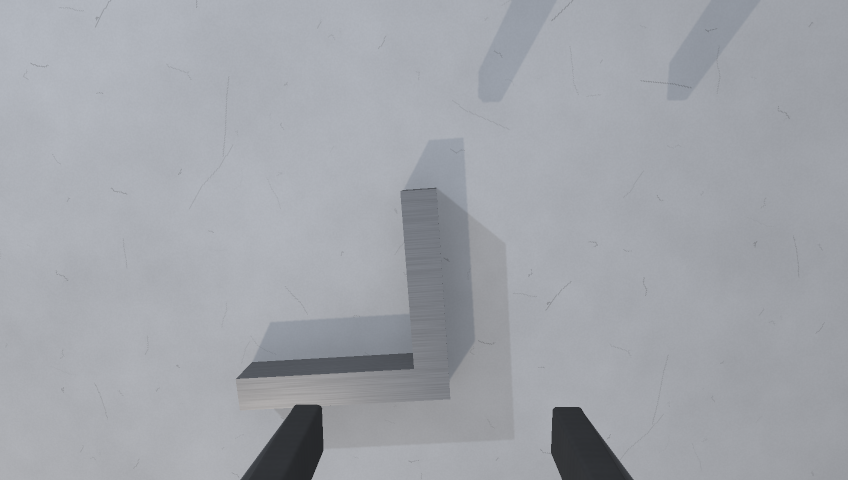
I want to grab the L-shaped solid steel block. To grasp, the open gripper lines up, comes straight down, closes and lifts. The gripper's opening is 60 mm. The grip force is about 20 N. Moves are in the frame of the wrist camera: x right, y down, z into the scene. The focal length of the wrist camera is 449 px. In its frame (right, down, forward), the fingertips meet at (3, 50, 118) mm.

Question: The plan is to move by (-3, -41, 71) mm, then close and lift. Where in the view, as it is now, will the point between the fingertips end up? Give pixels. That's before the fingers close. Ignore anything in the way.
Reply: (424, 260)

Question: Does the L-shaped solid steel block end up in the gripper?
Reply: Yes.

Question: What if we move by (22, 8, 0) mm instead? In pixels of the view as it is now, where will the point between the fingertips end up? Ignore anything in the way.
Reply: (518, 460)

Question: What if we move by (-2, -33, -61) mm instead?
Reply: (436, 373)
